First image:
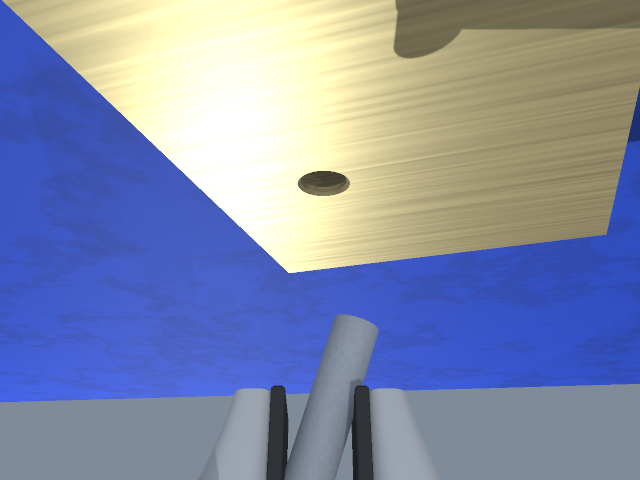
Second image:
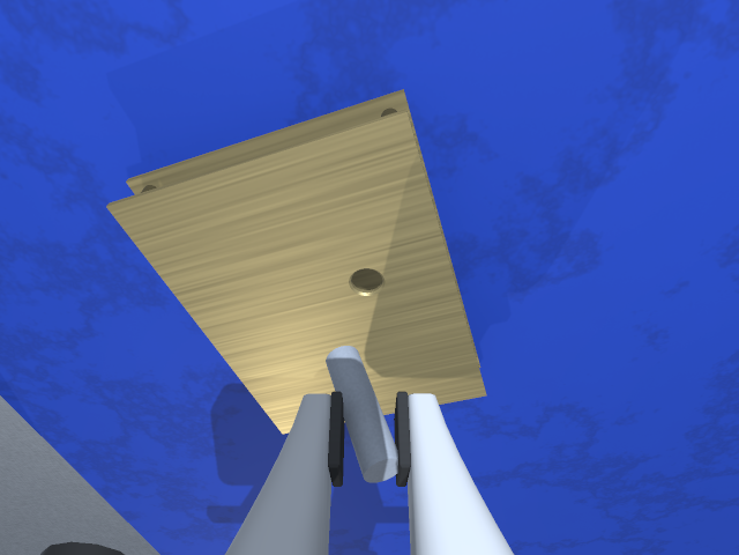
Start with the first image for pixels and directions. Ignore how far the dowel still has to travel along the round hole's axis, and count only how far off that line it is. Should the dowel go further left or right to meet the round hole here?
left
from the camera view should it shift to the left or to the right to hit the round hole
to the left
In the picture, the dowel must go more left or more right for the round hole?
More left
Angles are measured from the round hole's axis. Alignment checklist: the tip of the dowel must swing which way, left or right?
left
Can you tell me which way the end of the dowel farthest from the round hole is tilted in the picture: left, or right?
Left
